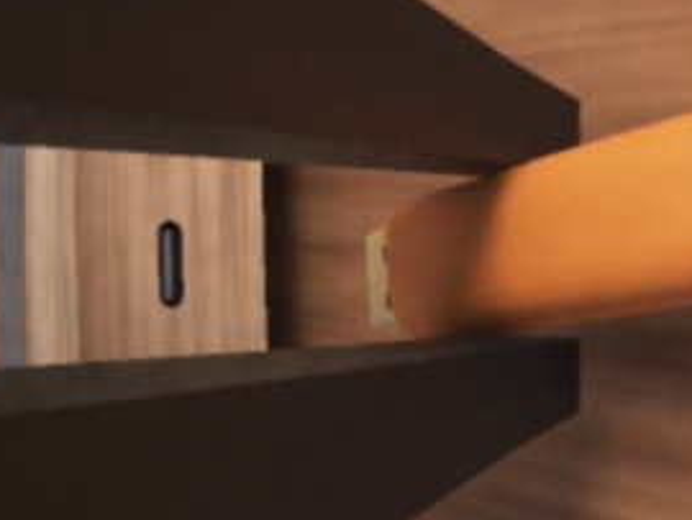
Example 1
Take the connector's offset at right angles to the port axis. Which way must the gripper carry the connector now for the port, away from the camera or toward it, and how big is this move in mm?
Toward the camera, 6 mm.
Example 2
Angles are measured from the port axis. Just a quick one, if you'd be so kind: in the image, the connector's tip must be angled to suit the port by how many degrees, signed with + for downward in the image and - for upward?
-4.2°
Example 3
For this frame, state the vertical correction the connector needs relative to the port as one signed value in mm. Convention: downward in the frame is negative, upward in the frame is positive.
+4 mm
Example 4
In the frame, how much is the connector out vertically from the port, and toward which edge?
4 mm, toward the bottom edge
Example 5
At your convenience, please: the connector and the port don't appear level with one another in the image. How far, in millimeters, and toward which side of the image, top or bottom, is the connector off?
Toward the bottom, 4 mm
